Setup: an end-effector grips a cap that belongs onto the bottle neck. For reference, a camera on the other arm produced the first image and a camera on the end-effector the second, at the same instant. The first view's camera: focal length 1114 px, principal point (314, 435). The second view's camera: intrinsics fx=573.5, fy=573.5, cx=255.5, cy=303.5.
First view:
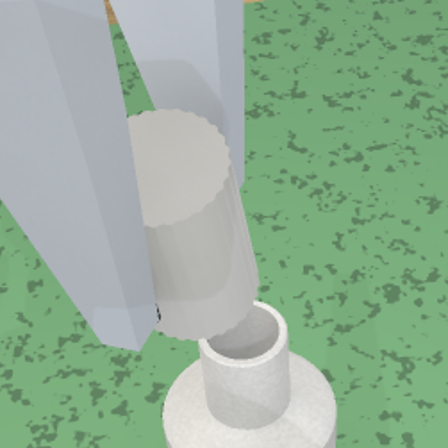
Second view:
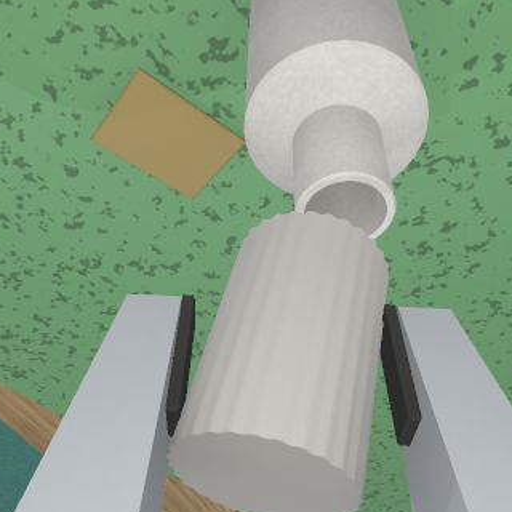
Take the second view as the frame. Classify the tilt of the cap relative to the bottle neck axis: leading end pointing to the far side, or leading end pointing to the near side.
Far side
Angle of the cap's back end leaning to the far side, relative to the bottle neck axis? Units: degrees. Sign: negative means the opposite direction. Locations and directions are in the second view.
-3
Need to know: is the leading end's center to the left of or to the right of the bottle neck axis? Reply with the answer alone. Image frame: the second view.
Left
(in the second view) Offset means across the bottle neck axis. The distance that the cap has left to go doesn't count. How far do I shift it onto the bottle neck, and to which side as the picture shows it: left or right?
5.2 mm to the right
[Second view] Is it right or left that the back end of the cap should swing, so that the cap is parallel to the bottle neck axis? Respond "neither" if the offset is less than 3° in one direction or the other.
Right
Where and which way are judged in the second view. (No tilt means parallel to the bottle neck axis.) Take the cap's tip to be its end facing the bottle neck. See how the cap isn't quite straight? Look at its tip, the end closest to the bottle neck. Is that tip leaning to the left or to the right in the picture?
Right
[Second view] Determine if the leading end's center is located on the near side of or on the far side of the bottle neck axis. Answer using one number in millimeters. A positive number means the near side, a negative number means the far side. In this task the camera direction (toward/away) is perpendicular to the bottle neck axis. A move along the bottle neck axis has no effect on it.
5.1
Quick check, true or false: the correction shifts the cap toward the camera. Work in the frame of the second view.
False
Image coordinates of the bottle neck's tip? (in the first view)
(242, 331)
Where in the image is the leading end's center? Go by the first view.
(197, 286)
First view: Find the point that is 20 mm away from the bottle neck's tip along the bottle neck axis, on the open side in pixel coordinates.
(234, 243)
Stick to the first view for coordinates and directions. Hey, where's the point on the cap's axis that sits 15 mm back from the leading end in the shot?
(178, 229)
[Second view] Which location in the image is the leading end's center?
(312, 269)
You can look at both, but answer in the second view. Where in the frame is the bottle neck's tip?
(345, 213)
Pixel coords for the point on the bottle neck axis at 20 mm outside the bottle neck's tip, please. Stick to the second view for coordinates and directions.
(358, 319)
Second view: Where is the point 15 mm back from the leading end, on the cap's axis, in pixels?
(289, 364)
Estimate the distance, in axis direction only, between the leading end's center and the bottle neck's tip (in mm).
15.3
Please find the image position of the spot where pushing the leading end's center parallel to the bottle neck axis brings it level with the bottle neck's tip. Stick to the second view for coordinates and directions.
(307, 191)
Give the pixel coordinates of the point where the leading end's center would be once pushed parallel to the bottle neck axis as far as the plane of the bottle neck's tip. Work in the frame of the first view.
(206, 351)
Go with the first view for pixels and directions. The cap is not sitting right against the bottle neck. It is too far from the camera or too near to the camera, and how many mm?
Too near to the camera, by 3.6 mm.
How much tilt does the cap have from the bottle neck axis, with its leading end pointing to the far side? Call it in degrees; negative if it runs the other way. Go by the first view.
11
